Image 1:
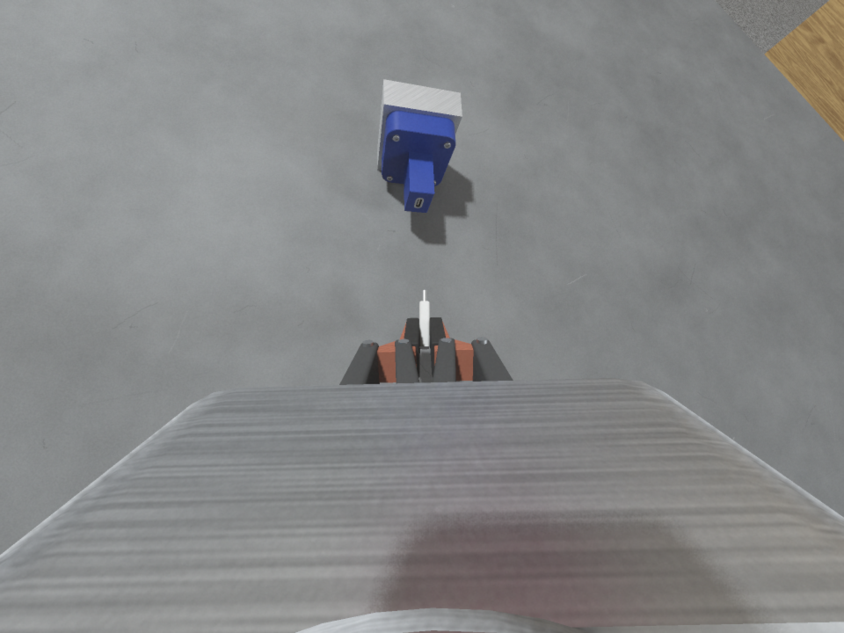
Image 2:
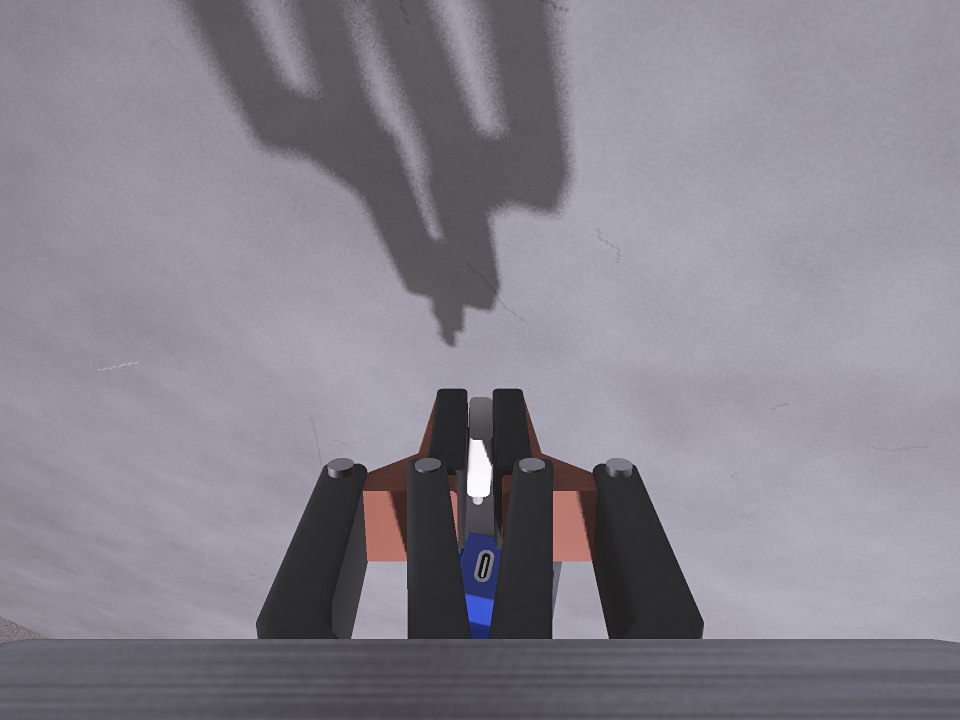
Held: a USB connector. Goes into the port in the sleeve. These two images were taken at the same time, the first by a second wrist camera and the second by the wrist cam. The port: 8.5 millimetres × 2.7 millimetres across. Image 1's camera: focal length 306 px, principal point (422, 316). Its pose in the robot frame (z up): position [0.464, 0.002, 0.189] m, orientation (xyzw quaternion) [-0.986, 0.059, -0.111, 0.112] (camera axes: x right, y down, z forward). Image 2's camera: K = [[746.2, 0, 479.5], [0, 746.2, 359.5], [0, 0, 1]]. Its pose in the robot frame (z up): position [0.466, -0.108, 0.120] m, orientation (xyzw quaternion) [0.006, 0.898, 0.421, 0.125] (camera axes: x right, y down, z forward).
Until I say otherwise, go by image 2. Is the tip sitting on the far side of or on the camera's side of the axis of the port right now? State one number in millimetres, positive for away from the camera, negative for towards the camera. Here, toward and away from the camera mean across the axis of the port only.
-6.7
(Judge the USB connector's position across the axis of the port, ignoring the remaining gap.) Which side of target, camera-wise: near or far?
Near.
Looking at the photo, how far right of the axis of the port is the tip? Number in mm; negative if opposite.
-1.5
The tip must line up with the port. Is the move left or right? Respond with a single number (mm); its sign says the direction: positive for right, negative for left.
1.5
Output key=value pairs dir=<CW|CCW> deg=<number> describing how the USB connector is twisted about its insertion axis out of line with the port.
dir=CCW deg=13
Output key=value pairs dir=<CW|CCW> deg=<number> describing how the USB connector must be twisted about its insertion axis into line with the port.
dir=CW deg=13
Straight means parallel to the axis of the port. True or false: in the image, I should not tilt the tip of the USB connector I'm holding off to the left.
True
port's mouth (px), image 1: (418, 203)
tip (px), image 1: (424, 291)
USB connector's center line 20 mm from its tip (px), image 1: (424, 327)
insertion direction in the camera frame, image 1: [-0.03, -0.97, 0.23]
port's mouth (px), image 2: (484, 565)
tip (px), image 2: (477, 489)
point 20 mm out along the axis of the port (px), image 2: (484, 537)
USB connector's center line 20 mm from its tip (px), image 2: (479, 445)
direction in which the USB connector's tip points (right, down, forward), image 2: [-0.03, 0.62, 0.78]
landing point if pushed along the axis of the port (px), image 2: (479, 586)
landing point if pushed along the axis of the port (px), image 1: (420, 196)
